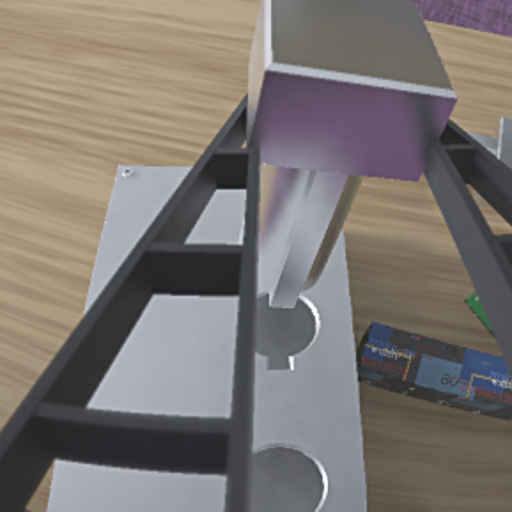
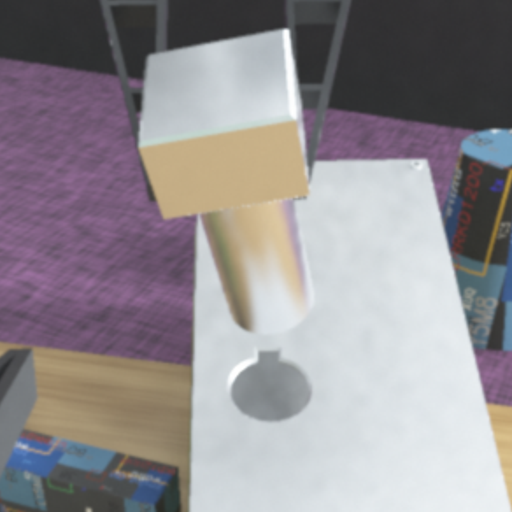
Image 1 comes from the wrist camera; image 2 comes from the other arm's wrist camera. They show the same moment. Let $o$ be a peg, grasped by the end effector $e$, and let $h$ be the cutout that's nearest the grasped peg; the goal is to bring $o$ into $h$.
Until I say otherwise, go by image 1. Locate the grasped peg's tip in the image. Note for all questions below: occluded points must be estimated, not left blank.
(280,259)

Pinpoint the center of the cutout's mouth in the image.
(278,323)

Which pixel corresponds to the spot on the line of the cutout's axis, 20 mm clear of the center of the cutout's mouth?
(279,295)

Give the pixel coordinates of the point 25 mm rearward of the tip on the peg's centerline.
(298,205)

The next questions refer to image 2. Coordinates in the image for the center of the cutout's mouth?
(269,388)

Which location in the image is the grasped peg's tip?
(271,302)

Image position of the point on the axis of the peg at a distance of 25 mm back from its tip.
(256,245)

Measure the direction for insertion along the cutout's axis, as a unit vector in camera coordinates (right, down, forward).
[0.02, 0.66, 0.75]

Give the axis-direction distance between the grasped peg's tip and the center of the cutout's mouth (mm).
42

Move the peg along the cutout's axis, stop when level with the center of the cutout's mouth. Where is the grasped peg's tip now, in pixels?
(269,388)

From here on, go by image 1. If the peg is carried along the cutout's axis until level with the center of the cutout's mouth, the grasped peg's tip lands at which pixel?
(279,323)

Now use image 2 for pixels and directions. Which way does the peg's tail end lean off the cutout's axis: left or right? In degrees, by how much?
11° left

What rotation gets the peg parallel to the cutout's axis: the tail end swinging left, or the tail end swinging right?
right

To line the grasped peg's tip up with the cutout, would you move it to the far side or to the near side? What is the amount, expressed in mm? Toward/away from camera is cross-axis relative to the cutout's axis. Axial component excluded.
0 mm

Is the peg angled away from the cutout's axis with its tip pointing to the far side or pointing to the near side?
far side

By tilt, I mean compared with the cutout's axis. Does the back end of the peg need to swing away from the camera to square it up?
Yes

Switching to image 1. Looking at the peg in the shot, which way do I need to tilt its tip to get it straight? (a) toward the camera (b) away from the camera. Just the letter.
b

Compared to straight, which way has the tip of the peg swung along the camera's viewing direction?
Toward the camera
